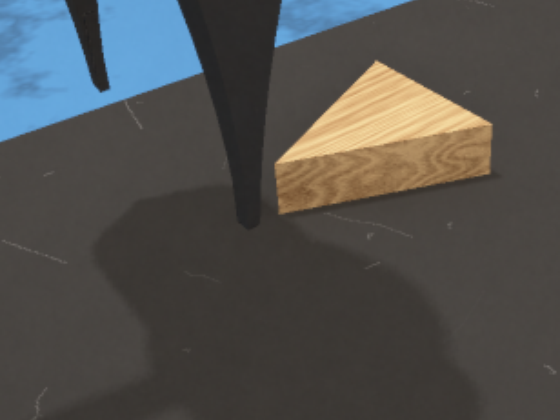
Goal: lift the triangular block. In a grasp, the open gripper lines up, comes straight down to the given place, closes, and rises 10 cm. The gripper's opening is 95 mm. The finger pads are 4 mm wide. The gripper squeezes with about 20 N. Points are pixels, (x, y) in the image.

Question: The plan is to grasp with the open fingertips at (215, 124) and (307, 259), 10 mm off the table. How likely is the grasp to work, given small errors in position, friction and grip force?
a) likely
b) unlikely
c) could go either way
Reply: b
